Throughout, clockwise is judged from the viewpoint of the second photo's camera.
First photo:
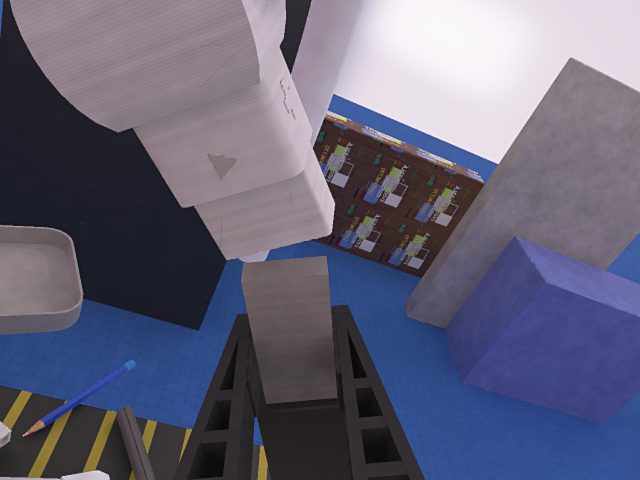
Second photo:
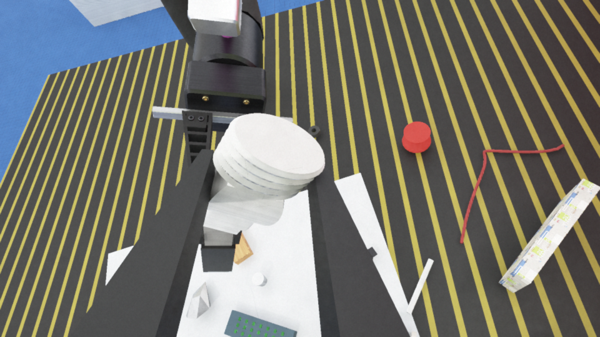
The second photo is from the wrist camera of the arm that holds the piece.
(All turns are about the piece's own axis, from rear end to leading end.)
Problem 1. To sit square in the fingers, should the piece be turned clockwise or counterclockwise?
Counterclockwise
